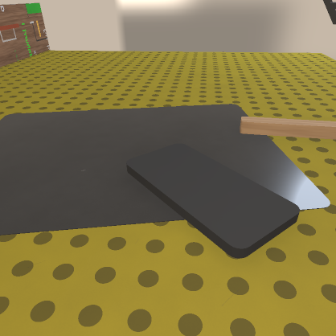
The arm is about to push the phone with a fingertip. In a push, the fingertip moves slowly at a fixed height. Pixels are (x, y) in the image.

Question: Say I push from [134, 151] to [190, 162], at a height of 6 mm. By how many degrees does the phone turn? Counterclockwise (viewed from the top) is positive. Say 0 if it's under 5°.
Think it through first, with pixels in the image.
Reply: In the image, it goes mostly right.
The center of mass is at [201, 186].
The push's line passes above the center of mass.
Pushing right, above the center of mass, turns it clockwise.
Answer: -15
